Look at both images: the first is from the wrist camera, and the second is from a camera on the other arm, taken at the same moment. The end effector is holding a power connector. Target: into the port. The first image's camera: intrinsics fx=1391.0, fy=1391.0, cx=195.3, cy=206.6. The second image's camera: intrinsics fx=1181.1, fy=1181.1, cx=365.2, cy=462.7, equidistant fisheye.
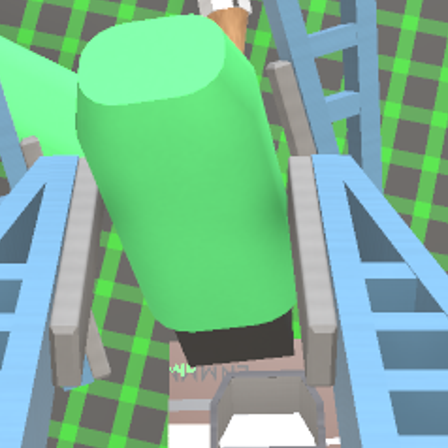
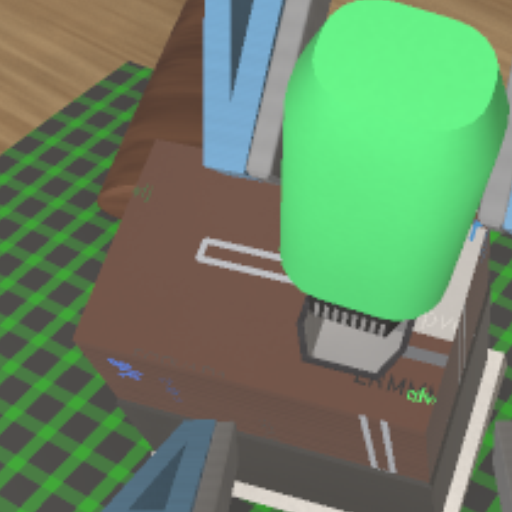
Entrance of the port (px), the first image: [266, 411]
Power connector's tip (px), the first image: [241, 327]
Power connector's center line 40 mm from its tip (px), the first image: [164, 98]
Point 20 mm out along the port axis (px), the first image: [265, 324]
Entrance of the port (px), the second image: [353, 328]
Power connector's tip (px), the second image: [360, 288]
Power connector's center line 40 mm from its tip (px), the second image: [398, 99]
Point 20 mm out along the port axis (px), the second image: [338, 256]
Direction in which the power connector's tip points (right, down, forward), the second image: [-0.08, 0.24, 0.97]
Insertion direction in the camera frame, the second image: [0.07, 0.29, 0.95]
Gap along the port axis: 16.9 mm
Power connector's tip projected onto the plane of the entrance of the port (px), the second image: [371, 346]
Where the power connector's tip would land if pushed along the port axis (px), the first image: [244, 400]

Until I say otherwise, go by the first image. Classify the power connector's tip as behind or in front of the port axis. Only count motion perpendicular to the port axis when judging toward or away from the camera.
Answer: Behind

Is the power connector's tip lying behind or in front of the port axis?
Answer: Behind

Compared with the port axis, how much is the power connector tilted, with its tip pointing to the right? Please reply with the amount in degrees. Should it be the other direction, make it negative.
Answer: 9

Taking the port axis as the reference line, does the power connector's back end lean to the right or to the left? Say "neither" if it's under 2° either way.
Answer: Left
